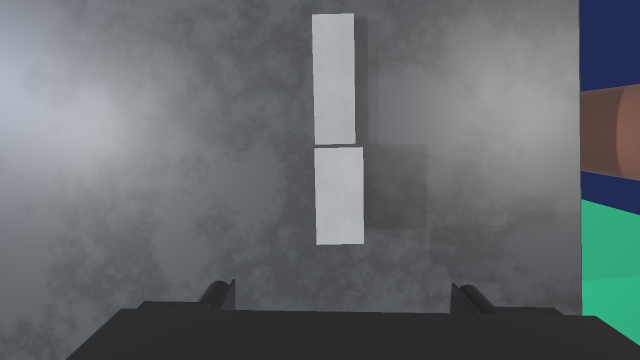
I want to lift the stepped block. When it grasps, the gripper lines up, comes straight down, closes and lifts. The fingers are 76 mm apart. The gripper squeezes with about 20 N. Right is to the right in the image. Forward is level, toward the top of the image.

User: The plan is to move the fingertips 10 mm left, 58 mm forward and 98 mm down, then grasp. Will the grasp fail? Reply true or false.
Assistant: false

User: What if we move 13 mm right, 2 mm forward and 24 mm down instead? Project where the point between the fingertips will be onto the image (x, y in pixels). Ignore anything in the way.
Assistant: [371, 278]

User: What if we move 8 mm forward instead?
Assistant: [343, 289]
